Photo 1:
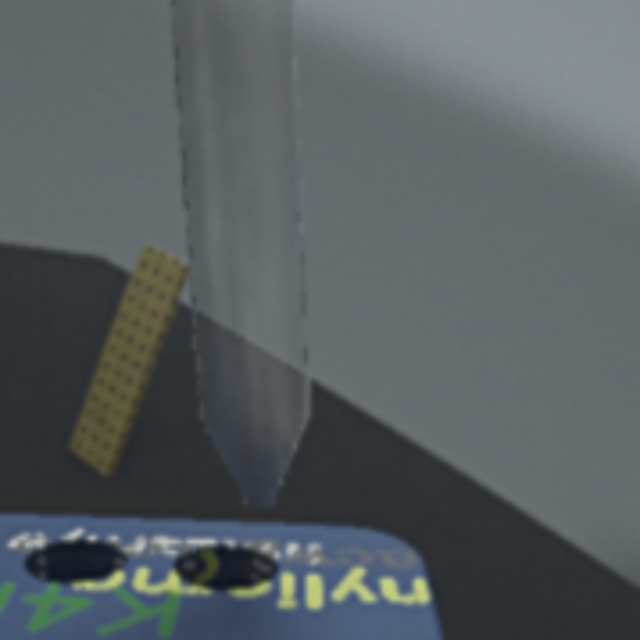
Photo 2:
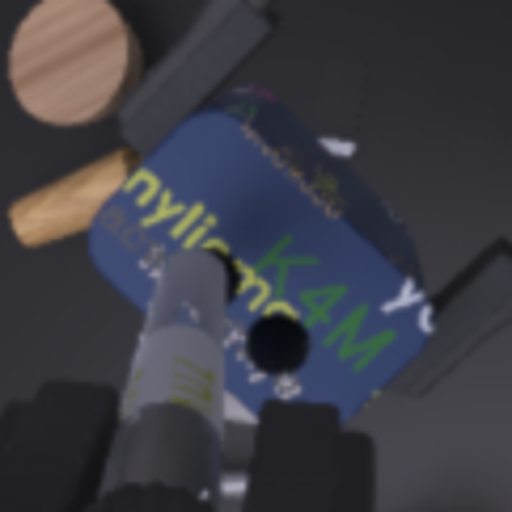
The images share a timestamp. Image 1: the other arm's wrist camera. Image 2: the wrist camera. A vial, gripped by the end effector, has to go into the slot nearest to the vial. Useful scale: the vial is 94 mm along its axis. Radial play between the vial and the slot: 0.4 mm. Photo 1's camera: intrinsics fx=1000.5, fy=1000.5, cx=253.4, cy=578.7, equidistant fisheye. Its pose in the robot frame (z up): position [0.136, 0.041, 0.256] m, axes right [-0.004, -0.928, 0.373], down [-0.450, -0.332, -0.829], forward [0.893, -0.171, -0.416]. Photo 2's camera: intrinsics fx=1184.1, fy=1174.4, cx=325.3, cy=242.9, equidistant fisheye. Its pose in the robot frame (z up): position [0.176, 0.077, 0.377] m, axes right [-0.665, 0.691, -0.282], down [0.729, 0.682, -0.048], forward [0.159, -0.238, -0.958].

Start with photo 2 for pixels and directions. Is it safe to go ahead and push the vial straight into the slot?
Not yet. Tilt the vial's back end 6° left, pivoting on its tip. Shift the vial 1.0 mm right and 3.3 mm toward the bottom of the picture. Then push it straight in.
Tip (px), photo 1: (260, 502)
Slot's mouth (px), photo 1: (225, 566)
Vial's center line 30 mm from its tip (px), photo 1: (240, 153)
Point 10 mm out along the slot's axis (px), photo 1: (226, 464)
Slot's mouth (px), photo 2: (208, 279)
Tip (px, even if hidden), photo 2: (194, 267)
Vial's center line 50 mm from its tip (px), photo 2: (177, 378)
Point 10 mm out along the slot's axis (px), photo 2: (199, 295)
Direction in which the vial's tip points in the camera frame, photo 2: [-0.08, -0.20, 0.98]
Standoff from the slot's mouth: 7.2 mm
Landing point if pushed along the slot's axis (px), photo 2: (200, 257)
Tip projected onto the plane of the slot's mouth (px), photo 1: (257, 576)
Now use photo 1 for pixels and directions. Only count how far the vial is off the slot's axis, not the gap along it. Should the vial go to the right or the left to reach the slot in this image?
The left
